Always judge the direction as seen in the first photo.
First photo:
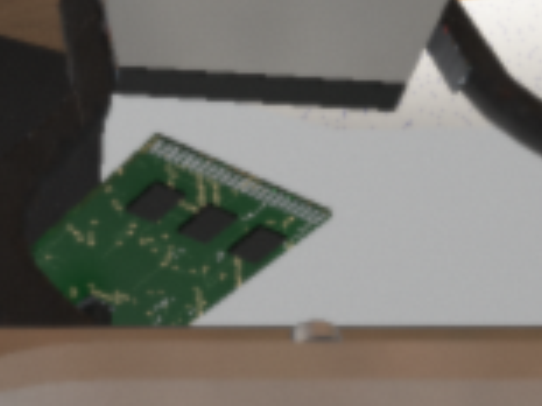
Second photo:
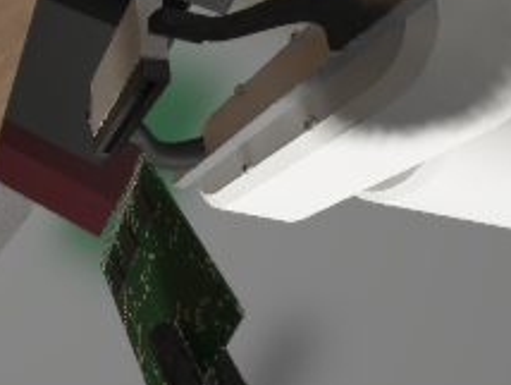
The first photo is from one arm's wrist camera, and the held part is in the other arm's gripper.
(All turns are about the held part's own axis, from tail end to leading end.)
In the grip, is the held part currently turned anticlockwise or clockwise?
anticlockwise
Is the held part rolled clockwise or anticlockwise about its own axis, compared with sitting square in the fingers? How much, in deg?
anticlockwise, 9.0 degrees
